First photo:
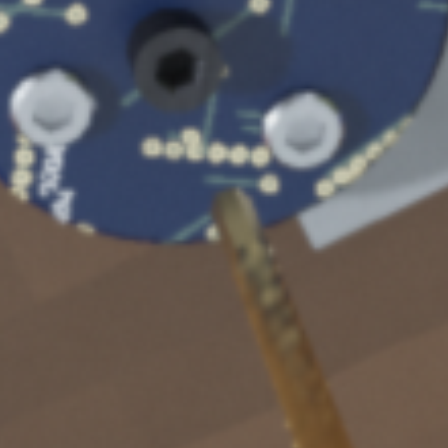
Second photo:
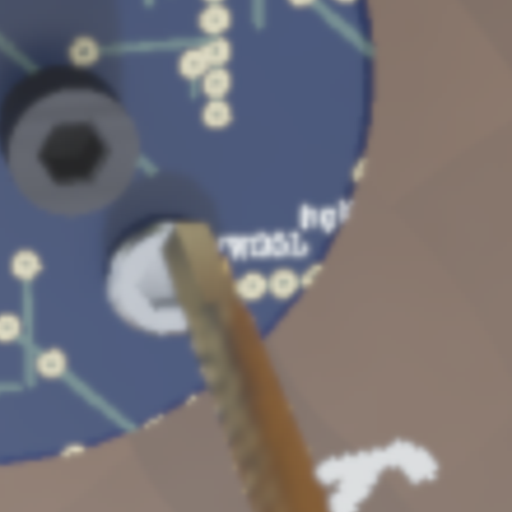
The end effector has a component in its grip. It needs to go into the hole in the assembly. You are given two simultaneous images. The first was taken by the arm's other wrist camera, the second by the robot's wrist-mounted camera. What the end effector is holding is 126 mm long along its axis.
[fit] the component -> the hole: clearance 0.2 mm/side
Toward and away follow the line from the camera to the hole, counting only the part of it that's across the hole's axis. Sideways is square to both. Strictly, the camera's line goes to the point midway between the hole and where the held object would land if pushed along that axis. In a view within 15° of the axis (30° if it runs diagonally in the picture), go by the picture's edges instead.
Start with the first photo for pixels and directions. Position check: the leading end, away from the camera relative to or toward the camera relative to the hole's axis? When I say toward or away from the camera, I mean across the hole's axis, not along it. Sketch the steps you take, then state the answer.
The first photo: leading end at (229, 204), hole at (178, 71)
The second photo: leading end at (189, 247), hole at (74, 153)
Let g be the gap along the axis, d the offset away from the first photo's camera, and s the offset to the right in the first photo
s ≈ -0.1 mm
In the first photo it looks 10.2 mm out along the axis: 0.42 g + 0.91 d = 10.2
In the second photo it looks 2.7 mm across the axis (right is positive): 1.0 d - 0.07 s = 2.7
Solving: g = 18.5 mm, d = 2.7 mm
=> away
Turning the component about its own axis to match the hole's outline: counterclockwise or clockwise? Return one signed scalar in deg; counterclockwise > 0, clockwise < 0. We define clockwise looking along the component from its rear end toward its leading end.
3
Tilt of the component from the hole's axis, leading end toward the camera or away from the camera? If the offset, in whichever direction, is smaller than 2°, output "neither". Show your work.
Leading end at (229, 204)
30 mm back along its center line: (306, 400)
If it were straight, that would be at (314, 427)
The difference has a component of 27.6 px toward the camera
At about 13.92 px/mm, that's 27.6 / 13.92 = 2.0 mm
Its rear end leans asin(2.0 / 30) = 4° that way, so its leading end points away from the camera
=> away
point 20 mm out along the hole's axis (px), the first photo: (222, 181)
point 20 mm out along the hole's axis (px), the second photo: (146, 285)
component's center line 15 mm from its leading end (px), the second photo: (239, 375)
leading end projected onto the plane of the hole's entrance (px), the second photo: (118, 127)
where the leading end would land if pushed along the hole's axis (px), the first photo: (189, 100)
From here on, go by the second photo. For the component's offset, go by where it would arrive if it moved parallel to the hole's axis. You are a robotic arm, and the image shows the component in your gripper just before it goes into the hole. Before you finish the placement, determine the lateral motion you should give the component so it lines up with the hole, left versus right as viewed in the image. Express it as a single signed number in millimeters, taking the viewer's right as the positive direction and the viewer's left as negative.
-2.7 mm
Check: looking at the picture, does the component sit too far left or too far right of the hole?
Too far right
